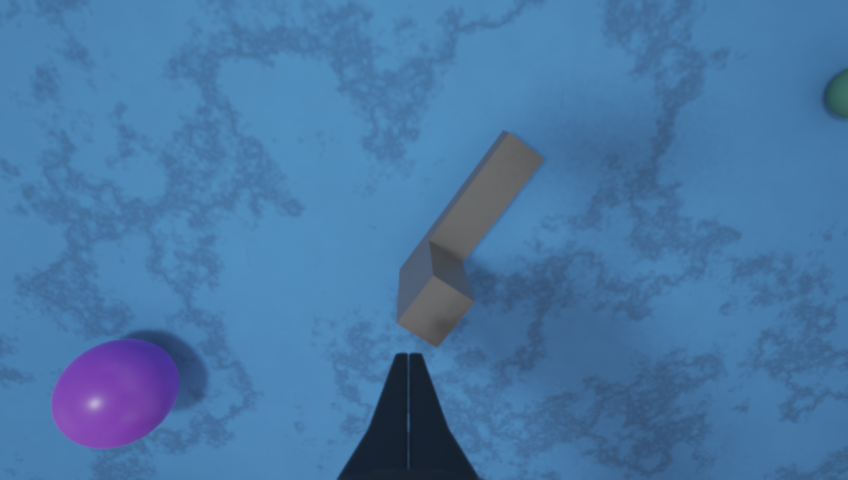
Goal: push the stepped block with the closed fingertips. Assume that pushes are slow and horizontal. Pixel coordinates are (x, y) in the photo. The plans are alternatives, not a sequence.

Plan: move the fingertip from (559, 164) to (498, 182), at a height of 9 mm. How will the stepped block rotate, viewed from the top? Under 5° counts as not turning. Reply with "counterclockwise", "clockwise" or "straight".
counterclockwise

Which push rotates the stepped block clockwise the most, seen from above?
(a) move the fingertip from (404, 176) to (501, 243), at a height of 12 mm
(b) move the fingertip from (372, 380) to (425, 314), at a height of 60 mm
(a)

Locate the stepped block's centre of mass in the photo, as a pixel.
(451, 250)

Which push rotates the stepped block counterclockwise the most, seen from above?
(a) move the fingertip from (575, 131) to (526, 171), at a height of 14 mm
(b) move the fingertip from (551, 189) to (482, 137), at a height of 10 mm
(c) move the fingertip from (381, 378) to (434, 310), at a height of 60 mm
(b)
